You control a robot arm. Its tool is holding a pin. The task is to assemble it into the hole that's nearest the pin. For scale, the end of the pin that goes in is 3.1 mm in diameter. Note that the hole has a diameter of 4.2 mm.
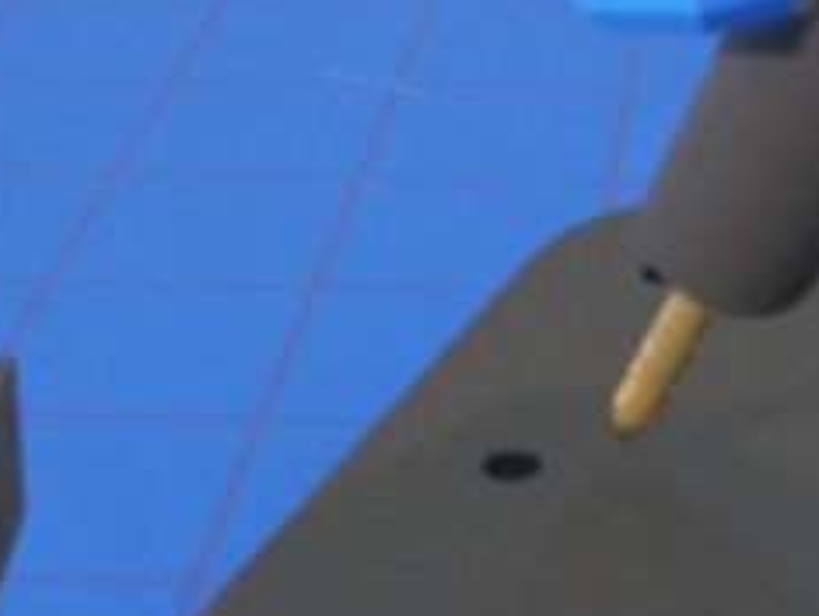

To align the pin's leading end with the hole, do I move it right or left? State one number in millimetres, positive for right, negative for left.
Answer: -7.2

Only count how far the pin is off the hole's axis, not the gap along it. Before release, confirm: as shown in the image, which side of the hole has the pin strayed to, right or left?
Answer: Right

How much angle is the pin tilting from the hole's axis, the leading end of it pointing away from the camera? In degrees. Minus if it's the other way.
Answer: 30

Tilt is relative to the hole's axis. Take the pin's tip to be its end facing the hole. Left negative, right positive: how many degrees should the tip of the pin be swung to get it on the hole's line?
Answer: 15°

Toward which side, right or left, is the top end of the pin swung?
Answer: right
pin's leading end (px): (617, 444)
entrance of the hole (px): (511, 465)
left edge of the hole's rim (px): (480, 466)
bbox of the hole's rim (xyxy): [480, 450, 542, 481]
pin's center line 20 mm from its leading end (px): (706, 282)
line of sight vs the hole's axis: 60°
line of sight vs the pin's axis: 34°
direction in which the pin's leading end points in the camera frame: [-0.22, 0.51, 0.83]
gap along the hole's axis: 1.3 mm
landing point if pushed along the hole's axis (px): (617, 460)
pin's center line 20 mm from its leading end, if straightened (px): (614, 171)
